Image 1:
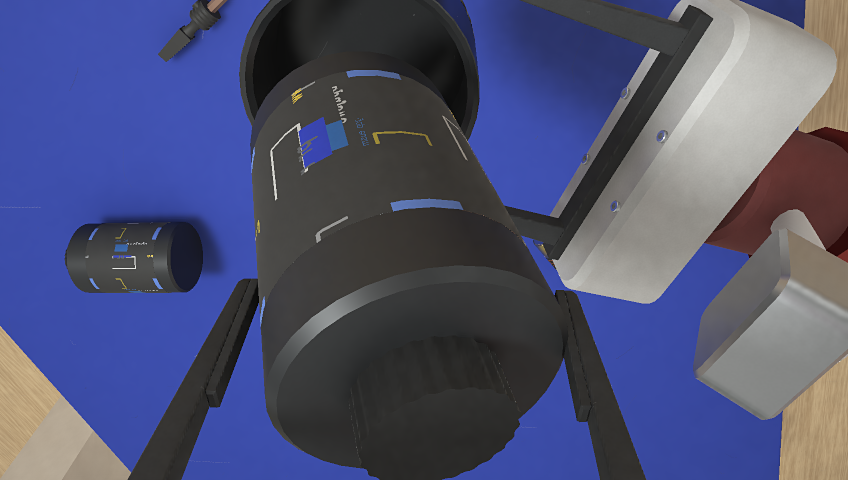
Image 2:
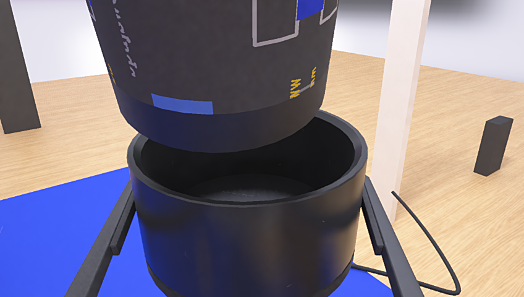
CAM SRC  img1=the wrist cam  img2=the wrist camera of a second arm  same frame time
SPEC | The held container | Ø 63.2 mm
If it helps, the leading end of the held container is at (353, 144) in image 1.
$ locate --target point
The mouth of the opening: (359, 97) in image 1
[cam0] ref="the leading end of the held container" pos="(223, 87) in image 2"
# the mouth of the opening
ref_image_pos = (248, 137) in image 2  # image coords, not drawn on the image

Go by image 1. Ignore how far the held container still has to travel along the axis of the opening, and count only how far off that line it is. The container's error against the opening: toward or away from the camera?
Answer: Away
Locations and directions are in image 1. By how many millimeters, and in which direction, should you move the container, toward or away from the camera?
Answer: 8 mm toward the camera
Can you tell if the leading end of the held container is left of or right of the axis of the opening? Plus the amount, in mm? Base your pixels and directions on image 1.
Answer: 2 mm right
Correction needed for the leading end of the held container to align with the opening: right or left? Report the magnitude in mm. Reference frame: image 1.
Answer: 2 mm left
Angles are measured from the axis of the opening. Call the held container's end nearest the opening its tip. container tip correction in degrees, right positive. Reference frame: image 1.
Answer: 16
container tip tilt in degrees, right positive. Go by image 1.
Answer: -16
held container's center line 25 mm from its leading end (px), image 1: (367, 190)
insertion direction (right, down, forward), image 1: [0.03, -0.59, 0.81]
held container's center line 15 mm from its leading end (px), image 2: (220, 44)
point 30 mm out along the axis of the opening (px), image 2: (246, 49)
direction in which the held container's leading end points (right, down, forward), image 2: [-0.01, 0.73, 0.68]
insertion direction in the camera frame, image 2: [0.00, 0.89, 0.45]
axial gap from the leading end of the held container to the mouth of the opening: 19 mm
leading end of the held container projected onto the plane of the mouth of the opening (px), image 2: (226, 141)
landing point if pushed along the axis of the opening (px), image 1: (360, 119)
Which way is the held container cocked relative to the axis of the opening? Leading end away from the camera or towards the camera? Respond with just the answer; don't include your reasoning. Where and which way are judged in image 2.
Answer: away
